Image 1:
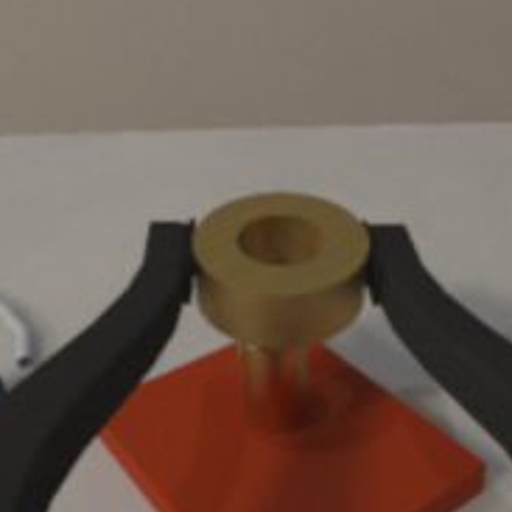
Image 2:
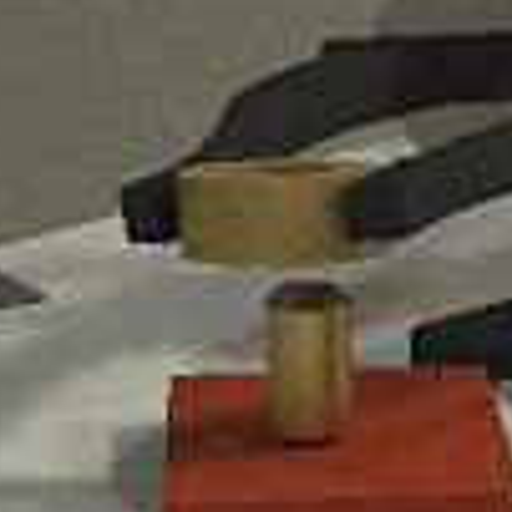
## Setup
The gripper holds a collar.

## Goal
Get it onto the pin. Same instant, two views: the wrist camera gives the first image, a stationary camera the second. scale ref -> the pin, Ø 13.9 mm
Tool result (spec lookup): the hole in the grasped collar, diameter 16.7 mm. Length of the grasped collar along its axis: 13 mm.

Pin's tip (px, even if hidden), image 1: (270, 323)
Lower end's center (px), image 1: (280, 292)
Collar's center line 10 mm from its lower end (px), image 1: (280, 251)
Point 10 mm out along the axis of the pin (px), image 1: (266, 281)
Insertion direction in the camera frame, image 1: [0.11, 0.90, 0.42]
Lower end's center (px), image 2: (285, 252)
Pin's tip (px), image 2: (307, 288)
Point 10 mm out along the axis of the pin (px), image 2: (304, 226)
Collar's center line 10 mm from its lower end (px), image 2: (283, 188)
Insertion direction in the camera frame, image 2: [0.00, 0.90, 0.43]
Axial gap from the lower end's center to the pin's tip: 5.9 mm
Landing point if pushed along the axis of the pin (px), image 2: (287, 289)
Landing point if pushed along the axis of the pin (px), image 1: (282, 316)
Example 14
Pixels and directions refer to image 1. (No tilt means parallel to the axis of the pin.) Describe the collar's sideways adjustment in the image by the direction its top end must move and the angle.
Left, 3.5°
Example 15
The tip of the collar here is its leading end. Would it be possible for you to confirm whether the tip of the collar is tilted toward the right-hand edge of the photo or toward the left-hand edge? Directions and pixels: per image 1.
It is tilted toward the left-hand edge.
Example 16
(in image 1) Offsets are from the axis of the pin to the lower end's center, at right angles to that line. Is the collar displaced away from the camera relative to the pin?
Yes
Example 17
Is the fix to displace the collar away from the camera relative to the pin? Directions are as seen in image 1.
No
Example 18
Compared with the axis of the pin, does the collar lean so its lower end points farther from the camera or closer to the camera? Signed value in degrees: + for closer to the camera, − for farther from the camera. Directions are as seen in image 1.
-5.7
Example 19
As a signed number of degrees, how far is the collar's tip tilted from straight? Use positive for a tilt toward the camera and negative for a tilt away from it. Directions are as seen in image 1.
-5.7°
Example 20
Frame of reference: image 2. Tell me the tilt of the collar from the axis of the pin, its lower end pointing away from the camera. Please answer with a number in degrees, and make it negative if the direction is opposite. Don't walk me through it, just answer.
-6.7
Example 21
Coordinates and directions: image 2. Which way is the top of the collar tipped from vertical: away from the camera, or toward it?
away
